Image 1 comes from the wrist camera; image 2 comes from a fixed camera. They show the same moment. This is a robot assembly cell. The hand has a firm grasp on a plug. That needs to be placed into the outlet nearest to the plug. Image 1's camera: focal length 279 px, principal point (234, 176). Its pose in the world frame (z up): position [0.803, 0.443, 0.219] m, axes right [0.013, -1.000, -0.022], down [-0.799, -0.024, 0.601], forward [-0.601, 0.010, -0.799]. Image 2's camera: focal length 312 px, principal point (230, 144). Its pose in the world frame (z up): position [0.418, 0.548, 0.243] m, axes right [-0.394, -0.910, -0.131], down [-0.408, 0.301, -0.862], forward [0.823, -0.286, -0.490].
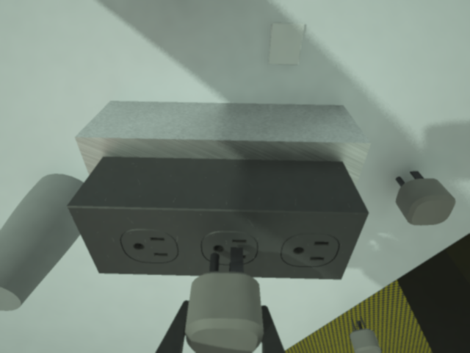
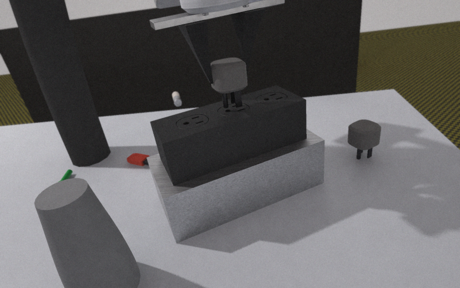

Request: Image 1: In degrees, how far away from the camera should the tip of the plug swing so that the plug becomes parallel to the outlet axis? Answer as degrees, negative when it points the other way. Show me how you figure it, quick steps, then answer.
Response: If it were straight, the plug would be seen about 53° from end-on
It's seen about 53° from end-on
Its tail end leans 53 - 53 = 0°
Answer: 0

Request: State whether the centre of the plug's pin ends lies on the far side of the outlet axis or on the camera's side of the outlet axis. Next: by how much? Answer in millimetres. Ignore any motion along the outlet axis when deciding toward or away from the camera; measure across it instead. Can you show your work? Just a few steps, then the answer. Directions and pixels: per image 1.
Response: Image 1: tip at (226, 255), outlet at (229, 249)
Image 2: tip at (231, 106), outlet at (233, 109)
Let g be the gap along the axis, d the offset away from image 1's camera, and s the offset to the right in image 1
s ≈ -1.6 mm
In image 1 it looks 3.2 mm out along the axis: 0.78 g + 0.62 d = 3.2
In image 2 it looks 3.2 mm out along the axis: 0.92 g - 0.37 d + 0.13 s = 3.2
Solving: g = 3.8 mm, d = 0.3 mm
Answer: 0.3 mm to the far side

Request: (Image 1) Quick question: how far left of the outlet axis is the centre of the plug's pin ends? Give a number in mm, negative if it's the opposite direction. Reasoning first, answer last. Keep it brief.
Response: Tip at (226, 255), outlet at (229, 249)
Gap along the axis ≈ 3.8 mm
Pushed straight in, it lands at (226, 249)
Its miss has a component of 2.9 px left
Scale that way ≈ 1.87 px/mm
Offset = 2.9 / 1.87 = 1.6 mm
Answer: 1.6
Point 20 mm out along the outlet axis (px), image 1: (227, 283)
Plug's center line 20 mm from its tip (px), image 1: (225, 290)
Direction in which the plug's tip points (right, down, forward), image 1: [0.00, -0.60, 0.80]
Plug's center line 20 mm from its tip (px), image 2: (229, 86)
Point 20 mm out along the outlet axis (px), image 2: (230, 89)
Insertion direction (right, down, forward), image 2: [0.13, 0.86, 0.49]
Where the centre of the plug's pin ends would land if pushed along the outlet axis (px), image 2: (232, 109)
